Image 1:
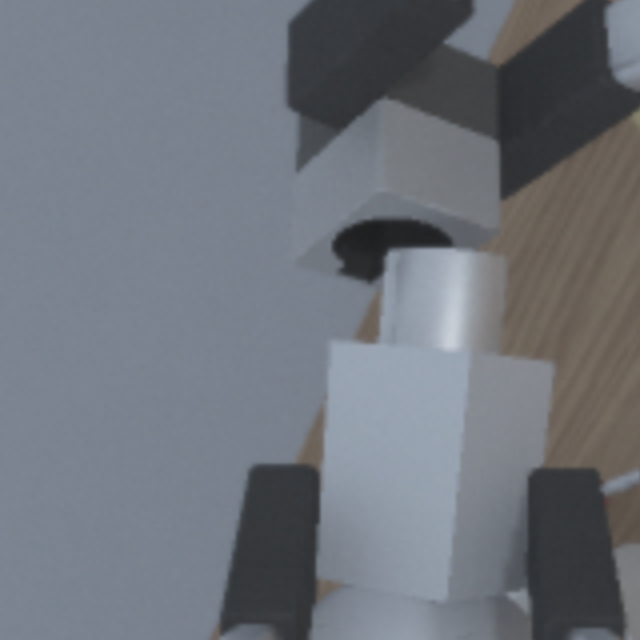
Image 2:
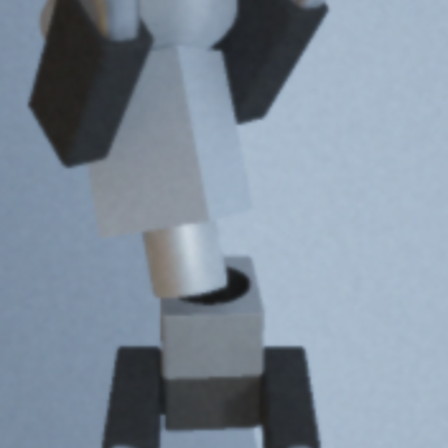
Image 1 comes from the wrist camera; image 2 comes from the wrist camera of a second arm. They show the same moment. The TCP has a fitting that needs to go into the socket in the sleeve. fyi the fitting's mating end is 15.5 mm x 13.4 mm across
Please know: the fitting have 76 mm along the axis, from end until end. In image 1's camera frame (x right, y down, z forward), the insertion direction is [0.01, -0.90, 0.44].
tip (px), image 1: [453, 254]
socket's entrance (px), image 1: [393, 248]
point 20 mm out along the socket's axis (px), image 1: [390, 392]
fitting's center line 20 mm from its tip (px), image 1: [439, 415]
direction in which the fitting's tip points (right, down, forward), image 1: [0.09, -0.99, 0.05]
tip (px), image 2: [190, 290]
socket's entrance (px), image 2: [209, 283]
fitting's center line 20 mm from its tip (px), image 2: [170, 178]
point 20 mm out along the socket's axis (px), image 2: [208, 185]
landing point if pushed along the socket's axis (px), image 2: [190, 306]
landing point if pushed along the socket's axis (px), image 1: [453, 230]
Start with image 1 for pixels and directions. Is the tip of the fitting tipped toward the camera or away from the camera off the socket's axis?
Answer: toward
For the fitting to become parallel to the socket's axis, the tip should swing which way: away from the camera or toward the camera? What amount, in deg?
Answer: away, 23 deg
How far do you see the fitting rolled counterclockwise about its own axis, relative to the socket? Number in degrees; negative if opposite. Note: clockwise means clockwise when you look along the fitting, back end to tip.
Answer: -25
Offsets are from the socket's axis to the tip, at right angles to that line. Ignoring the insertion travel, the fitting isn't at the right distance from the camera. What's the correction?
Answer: Move it farther from the camera.
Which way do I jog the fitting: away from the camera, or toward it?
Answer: away
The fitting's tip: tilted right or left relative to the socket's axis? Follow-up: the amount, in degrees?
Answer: right, 5 deg
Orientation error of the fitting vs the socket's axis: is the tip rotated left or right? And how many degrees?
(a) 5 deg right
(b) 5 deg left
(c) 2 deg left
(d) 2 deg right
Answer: a
